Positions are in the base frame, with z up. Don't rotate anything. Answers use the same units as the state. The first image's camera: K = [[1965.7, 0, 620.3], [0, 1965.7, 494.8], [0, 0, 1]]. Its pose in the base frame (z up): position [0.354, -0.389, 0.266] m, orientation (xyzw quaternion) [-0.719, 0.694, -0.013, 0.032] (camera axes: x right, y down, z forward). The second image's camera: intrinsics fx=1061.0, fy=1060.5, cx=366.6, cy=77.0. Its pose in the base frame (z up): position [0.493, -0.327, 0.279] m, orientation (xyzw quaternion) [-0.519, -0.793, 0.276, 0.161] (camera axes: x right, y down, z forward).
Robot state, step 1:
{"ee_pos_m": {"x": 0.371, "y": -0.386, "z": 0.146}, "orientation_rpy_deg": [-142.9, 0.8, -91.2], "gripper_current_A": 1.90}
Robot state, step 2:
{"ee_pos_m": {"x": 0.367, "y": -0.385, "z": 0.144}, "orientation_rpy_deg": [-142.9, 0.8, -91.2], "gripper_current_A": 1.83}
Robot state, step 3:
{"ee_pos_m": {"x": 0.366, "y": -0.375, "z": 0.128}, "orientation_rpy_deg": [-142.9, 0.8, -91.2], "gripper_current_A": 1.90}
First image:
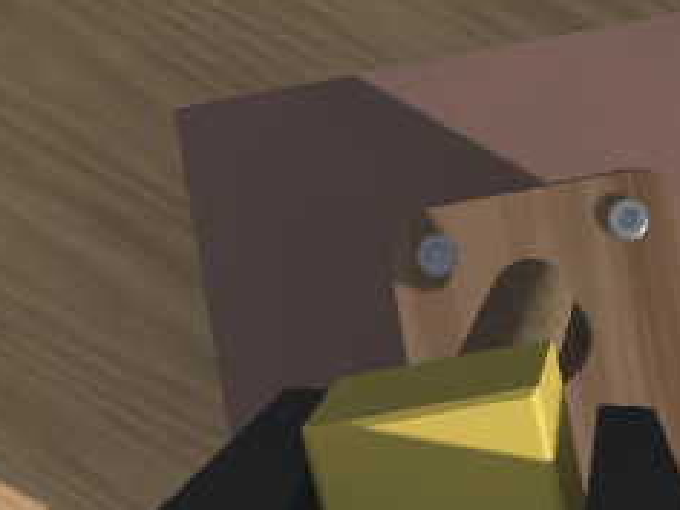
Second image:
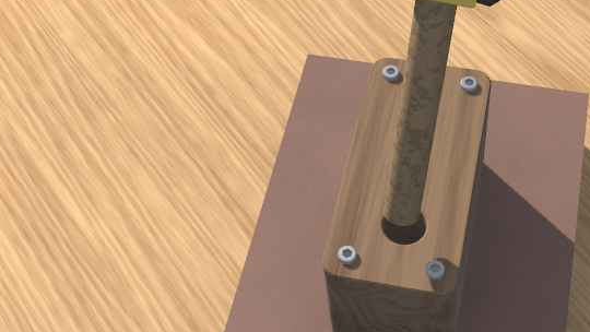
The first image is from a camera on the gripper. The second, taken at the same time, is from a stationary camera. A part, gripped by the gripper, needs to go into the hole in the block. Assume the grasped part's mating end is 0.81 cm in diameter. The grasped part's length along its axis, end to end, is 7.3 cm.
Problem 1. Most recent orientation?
[-142.9, 0.8, -91.2]
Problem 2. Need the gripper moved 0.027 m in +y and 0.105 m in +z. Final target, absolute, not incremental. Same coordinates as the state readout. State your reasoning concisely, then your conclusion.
Now at {"x": 0.366, "y": -0.375, "z": 0.128}
Move by {"x": 0.000, "y": 0.027, "z": 0.105}
x: 0.366 + 0.000 = 0.366
y: -0.375 + 0.027 = -0.348
z: 0.128 + 0.105 = 0.233
So: {"x": 0.366, "y": -0.348, "z": 0.233}
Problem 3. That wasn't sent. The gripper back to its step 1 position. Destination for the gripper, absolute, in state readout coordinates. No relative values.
{"x": 0.371, "y": -0.386, "z": 0.146}
